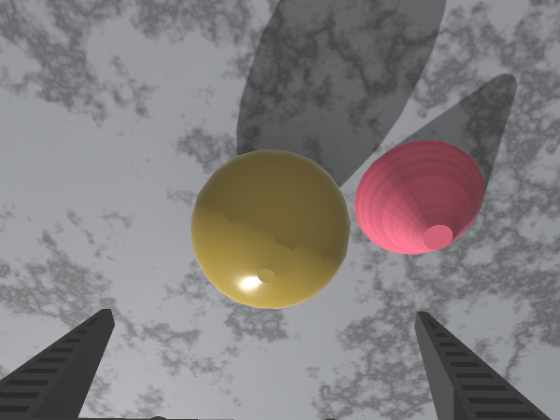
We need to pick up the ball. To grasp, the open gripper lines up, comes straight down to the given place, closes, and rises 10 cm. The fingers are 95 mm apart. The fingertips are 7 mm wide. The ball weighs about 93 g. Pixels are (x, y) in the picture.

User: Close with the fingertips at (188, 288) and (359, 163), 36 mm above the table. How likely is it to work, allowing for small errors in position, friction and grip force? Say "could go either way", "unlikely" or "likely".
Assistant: likely
